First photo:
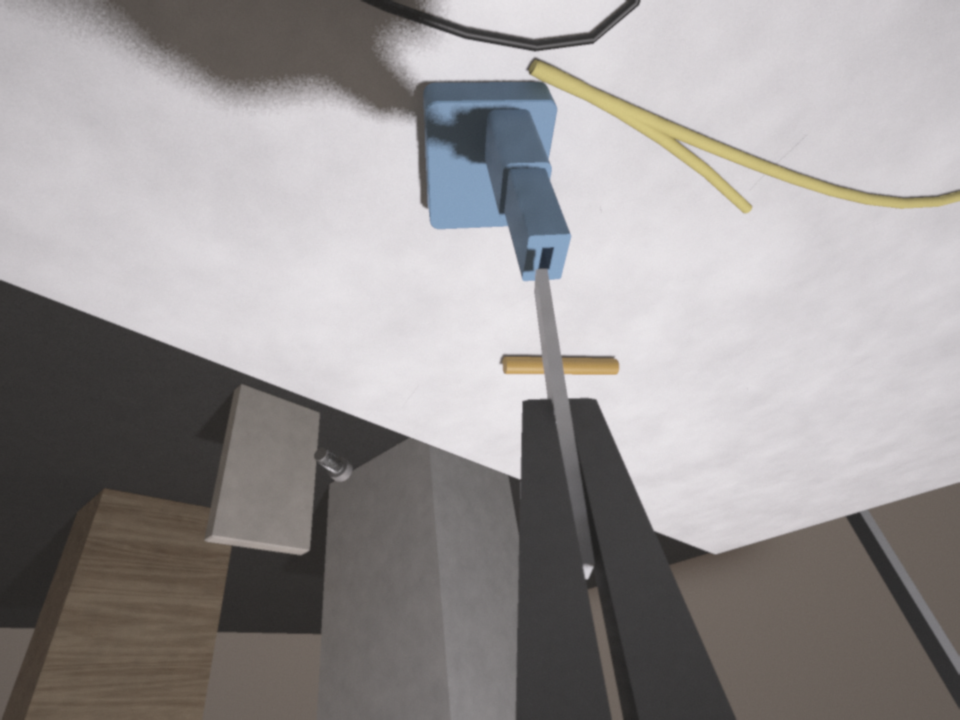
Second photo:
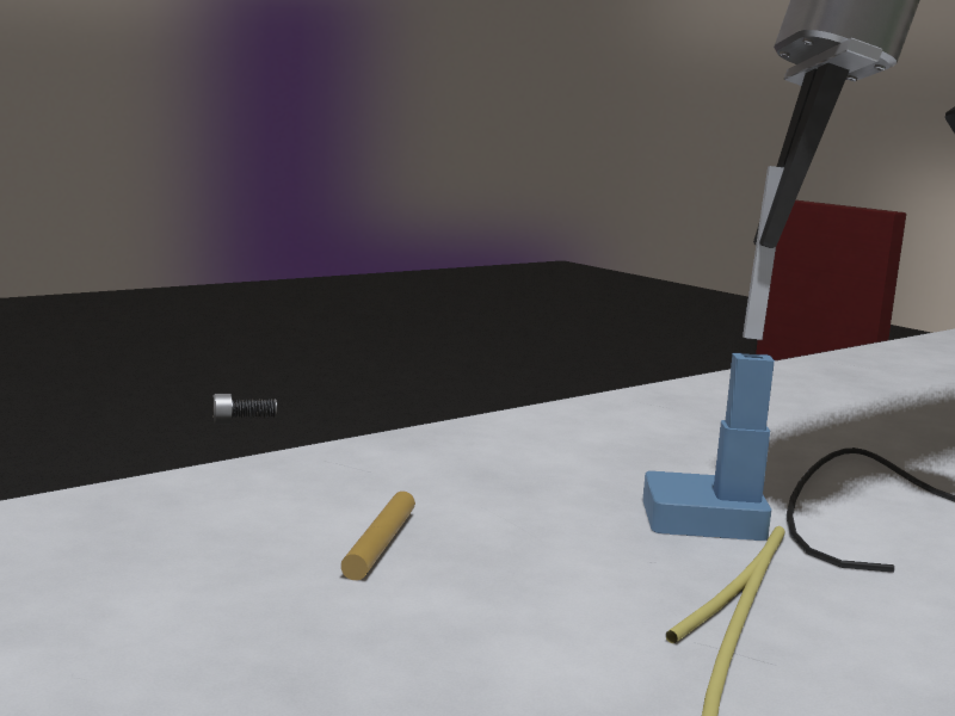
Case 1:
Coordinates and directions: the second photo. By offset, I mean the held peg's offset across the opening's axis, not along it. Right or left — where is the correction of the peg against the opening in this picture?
Right

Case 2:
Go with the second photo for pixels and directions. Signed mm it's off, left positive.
1.5 mm

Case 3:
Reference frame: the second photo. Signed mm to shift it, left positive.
-1.5 mm

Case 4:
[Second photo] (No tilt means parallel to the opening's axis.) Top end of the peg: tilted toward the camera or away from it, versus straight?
Away

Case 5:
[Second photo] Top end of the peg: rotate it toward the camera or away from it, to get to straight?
Toward

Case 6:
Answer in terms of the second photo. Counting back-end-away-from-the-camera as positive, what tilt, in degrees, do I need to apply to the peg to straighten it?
-8 degrees

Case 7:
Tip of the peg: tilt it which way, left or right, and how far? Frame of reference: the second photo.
2° to the right

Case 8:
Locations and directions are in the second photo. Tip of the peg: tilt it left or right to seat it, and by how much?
Right by 2°

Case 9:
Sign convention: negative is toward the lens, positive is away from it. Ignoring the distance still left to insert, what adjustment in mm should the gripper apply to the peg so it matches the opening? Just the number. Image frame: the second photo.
-3.1

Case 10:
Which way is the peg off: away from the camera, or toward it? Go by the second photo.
away

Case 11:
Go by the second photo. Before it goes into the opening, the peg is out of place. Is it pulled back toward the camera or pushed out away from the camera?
Pushed out
